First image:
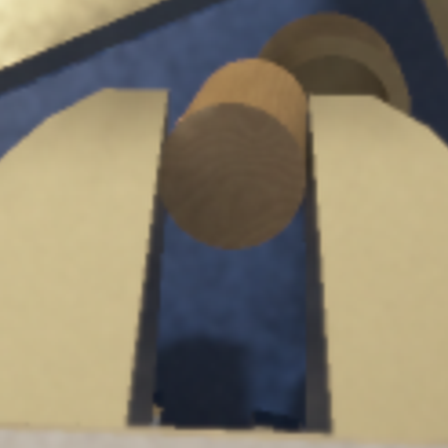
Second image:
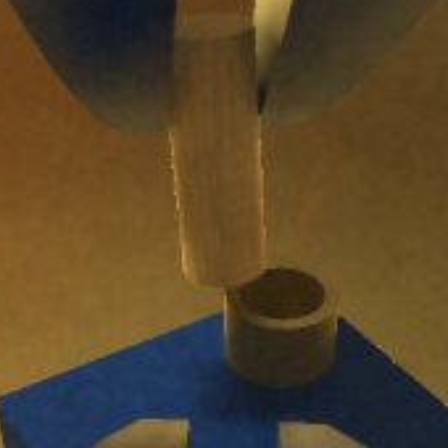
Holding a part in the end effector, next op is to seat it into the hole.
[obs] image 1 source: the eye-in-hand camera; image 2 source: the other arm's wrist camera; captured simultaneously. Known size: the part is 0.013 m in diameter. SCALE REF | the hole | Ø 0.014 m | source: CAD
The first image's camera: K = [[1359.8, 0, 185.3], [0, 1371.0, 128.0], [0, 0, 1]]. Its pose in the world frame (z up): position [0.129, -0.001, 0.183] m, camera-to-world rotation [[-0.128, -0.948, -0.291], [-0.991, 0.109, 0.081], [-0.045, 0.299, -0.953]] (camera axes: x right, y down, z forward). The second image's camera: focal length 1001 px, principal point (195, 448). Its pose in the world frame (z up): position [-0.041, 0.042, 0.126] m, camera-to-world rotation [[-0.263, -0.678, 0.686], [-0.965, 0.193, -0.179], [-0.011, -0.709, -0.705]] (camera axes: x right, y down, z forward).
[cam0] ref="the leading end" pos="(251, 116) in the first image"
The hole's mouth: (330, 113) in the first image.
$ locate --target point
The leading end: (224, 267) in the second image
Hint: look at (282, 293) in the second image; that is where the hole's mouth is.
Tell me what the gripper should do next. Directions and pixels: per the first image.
Tilt the part's tail end 2° right and 9° to the far side, pivoting on its leading end. Shift the part 0.90 cm right and 0.22 cm to the far side. Then slide it straight in.
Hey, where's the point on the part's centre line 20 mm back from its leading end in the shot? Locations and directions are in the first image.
(241, 145)
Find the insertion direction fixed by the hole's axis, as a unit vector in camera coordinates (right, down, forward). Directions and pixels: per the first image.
[0.04, -0.30, 0.95]
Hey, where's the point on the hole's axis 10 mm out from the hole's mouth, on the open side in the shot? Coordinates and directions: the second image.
(285, 239)
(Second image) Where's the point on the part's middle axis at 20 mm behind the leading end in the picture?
(215, 142)
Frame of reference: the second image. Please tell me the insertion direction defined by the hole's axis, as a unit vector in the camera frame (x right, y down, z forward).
[0.01, 0.71, 0.71]
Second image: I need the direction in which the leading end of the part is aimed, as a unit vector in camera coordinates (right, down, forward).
[0.08, 0.80, 0.60]
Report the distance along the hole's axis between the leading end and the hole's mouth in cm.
0.51 cm
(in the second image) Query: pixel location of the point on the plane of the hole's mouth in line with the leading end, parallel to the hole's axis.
(224, 294)
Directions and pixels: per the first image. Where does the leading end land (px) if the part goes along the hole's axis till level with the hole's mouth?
(251, 103)
